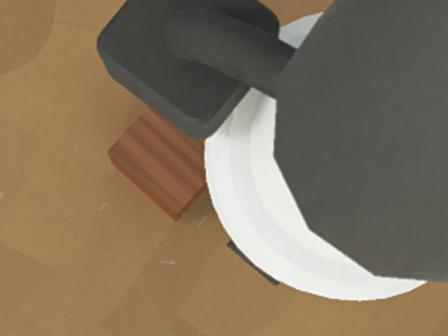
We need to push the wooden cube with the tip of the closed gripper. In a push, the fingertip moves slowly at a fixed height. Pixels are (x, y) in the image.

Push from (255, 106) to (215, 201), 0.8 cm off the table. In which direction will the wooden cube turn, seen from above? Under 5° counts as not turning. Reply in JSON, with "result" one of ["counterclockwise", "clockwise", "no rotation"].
{"result": "clockwise"}
